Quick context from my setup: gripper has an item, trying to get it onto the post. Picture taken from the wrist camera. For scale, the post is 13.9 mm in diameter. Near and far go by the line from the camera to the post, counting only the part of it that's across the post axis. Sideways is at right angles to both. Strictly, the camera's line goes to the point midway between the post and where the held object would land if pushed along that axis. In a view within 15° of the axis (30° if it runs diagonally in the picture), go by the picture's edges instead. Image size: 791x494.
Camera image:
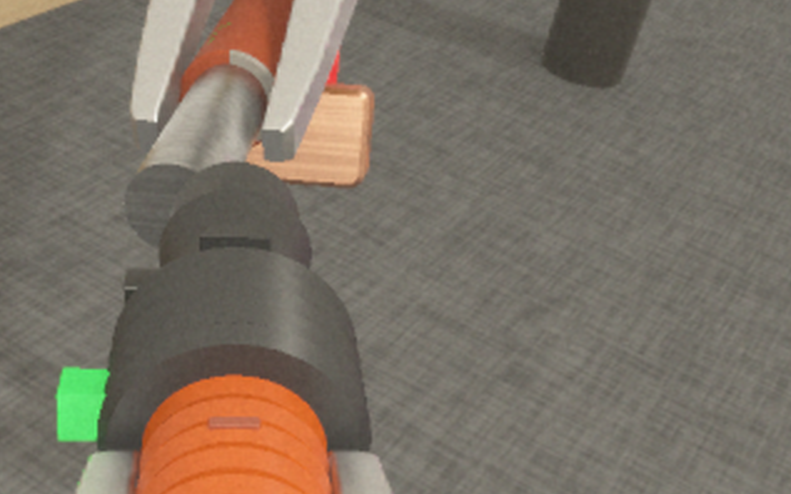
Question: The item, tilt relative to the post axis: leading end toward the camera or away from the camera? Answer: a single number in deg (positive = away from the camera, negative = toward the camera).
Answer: 5
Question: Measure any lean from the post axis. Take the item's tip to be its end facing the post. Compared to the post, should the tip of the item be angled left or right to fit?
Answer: Right.
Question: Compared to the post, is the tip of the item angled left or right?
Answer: Left.
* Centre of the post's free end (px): (171, 208)
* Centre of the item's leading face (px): (235, 220)
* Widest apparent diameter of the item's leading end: 128 px
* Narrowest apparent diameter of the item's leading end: 116 px
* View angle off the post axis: 28°
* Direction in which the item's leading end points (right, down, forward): [-0.02, -0.54, 0.84]
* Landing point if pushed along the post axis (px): (237, 215)
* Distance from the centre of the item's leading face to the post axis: 0.010 m
